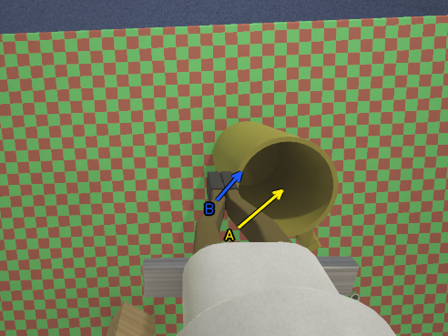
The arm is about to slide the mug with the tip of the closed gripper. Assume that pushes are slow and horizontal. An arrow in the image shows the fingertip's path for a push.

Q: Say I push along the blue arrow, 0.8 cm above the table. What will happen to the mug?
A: It slides along with almost no turn.
